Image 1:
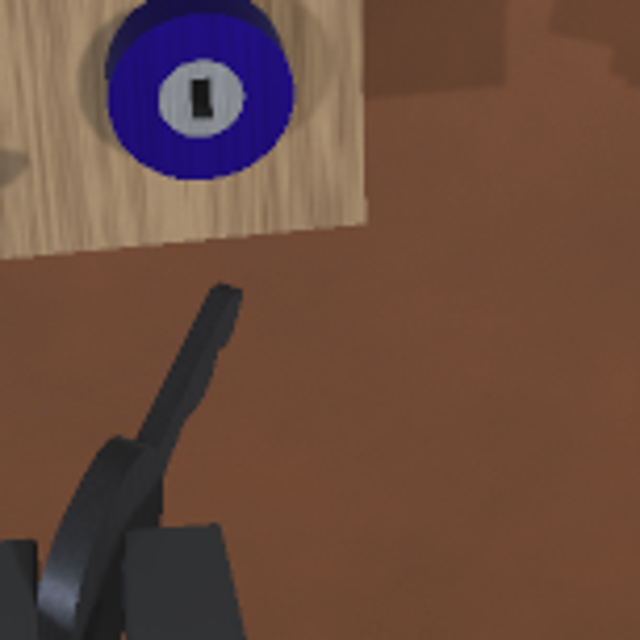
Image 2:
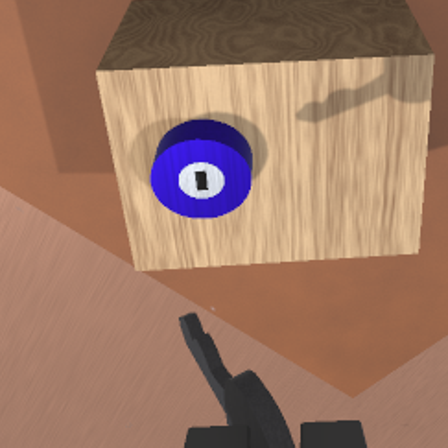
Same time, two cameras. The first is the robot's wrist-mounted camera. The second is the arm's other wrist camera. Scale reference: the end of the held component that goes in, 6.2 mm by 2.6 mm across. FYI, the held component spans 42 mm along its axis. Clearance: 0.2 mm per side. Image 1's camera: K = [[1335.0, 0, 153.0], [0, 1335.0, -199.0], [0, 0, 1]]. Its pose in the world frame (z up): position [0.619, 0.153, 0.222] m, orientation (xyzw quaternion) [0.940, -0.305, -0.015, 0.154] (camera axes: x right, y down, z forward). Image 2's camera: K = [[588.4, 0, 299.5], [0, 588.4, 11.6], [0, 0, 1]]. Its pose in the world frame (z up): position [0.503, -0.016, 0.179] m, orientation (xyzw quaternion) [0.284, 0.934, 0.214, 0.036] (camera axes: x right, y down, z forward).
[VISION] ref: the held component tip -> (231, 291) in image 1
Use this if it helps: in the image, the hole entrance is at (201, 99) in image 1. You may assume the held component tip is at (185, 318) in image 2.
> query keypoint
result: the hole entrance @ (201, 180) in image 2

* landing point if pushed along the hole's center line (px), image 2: (204, 179)
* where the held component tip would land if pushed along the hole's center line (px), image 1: (195, 102)
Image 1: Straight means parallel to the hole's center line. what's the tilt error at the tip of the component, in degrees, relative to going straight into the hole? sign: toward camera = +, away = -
+9°
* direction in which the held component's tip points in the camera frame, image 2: [-0.52, -0.17, 0.84]
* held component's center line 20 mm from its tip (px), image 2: (226, 388)
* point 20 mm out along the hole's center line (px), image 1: (217, 178)
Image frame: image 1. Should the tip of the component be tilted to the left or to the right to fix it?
The tip should be tilted to the left.
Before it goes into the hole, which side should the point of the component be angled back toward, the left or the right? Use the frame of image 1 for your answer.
It should be angled back toward the left.
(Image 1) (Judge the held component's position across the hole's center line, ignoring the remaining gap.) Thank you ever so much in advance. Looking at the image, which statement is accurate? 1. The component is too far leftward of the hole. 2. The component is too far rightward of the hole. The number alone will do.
1
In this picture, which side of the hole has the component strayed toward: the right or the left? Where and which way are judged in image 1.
It has strayed toward the left.
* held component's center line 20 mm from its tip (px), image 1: (159, 441)
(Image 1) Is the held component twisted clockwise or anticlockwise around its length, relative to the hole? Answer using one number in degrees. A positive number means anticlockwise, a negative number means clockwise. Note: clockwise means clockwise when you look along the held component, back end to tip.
-2
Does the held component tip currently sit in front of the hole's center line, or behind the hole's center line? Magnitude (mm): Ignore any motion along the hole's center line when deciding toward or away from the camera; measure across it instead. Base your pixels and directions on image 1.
0.3 mm behind
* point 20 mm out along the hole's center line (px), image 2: (193, 238)
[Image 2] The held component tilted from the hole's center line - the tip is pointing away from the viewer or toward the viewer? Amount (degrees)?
18° away
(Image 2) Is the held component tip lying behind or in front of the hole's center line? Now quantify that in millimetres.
0.6 mm in front
